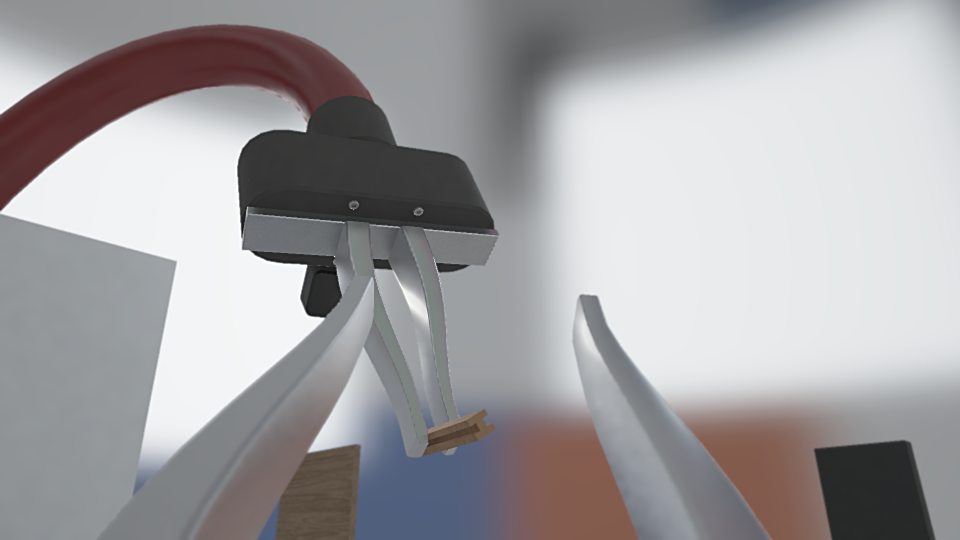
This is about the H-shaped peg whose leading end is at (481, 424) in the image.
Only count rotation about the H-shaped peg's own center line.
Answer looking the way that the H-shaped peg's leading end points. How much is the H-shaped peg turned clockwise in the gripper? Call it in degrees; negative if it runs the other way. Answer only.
27
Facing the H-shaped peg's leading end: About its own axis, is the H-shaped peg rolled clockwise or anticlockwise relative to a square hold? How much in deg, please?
27° anticlockwise
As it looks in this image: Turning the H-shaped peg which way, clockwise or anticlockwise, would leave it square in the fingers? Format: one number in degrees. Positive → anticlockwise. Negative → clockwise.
-27
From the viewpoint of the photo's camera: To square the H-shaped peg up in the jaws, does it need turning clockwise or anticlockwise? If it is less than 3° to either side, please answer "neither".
Clockwise
